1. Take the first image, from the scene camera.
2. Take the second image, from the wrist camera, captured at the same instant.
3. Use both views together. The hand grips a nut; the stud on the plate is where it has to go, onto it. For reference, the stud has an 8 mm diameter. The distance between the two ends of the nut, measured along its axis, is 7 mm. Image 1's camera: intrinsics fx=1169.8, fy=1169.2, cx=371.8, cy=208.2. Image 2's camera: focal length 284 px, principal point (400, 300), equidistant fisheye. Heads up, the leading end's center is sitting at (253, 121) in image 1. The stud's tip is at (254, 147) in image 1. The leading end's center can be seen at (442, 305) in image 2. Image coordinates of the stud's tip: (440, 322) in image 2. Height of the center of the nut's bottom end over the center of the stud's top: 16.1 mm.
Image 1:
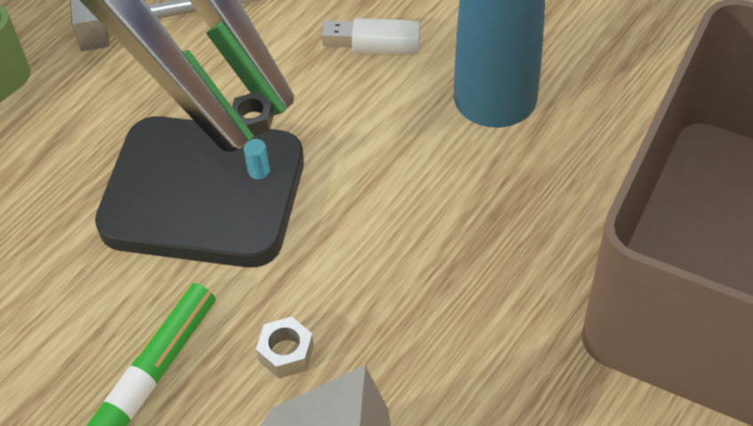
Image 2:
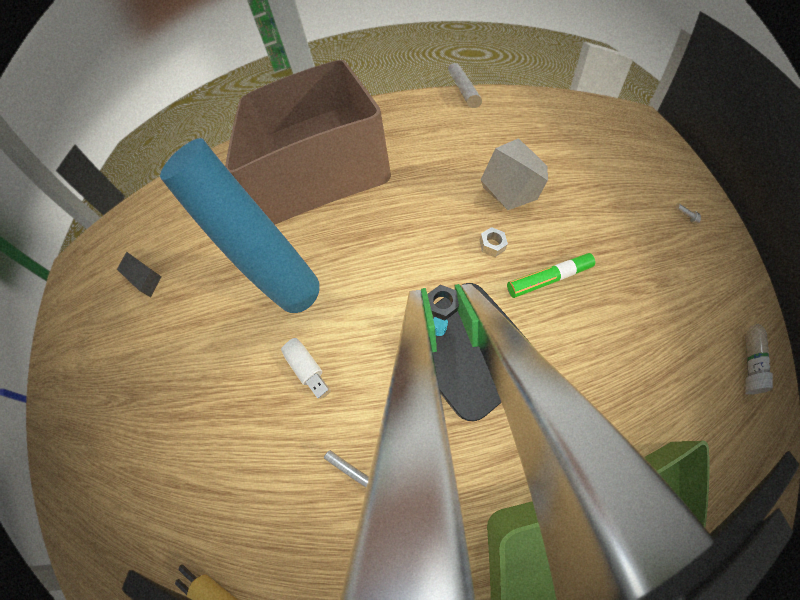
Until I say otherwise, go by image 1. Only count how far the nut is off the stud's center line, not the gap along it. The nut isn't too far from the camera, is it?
No, it isn't.

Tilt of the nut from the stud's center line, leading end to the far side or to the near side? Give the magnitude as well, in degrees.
0°

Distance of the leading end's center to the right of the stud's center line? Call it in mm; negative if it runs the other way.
1.0

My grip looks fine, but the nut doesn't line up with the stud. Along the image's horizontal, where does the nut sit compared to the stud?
To the right of it.
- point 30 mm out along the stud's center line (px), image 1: (243, 88)
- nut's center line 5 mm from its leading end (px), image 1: (251, 111)
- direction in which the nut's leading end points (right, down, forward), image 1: [0.04, 0.59, 0.81]
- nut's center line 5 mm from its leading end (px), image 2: (442, 301)
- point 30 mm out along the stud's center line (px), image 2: (443, 299)
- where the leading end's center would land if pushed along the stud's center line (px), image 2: (440, 317)
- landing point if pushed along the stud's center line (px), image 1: (258, 152)
